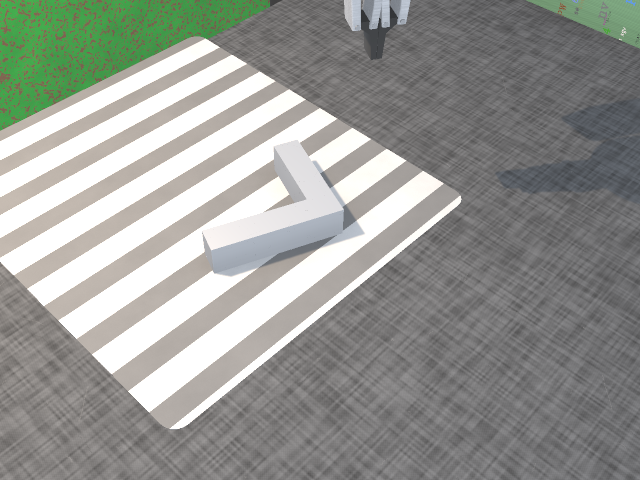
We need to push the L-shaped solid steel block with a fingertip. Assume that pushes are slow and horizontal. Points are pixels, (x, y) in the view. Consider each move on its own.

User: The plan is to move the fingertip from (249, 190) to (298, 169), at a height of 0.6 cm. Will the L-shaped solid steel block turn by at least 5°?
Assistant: Yes.

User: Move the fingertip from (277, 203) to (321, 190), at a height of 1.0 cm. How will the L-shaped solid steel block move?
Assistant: It slides, and turns clockwise by about 10° (seen from above).
